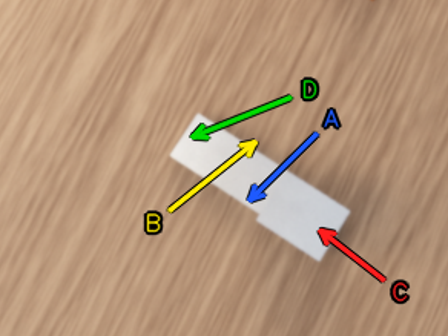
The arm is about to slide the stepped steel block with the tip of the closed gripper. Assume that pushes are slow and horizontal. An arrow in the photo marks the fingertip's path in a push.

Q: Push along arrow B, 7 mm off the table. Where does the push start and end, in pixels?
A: From [170, 210] to [254, 142]

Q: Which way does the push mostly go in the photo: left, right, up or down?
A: right

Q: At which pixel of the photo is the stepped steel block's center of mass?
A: [281, 197]

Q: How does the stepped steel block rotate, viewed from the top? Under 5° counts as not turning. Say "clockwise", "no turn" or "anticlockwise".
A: clockwise
